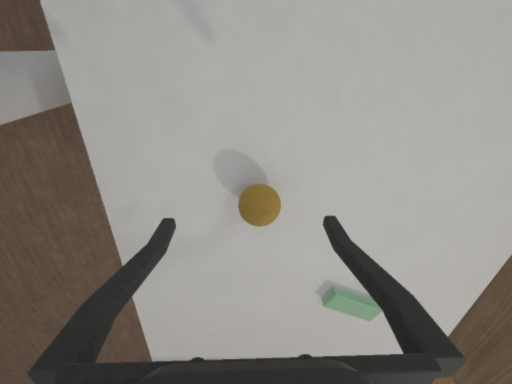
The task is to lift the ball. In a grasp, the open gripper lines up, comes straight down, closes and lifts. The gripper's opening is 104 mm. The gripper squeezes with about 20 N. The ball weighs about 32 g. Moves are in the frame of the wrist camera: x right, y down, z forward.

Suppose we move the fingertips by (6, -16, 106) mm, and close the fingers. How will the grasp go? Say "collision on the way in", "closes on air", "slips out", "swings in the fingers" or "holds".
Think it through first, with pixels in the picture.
Open fingertips: (211, 197) and (302, 195)
Their height above the table: 8 mm
Way in: clear.
The fingers overlap it by 38 mm from their tips.
Width at the pads: 46 mm
Once gripped, the pads press on it head-on.
Weight: about 32 g
Center of mass: (259, 205), 2 mm horizontally from the middle of where it's gripped
The pads can hold that.
Answer: holds

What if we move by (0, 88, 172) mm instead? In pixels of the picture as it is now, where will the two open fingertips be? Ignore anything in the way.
(215, 271) and (289, 269)

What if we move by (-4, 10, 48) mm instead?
(188, 227) and (303, 226)

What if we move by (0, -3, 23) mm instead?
(184, 215) and (315, 214)

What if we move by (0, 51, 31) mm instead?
(188, 280) and (313, 278)
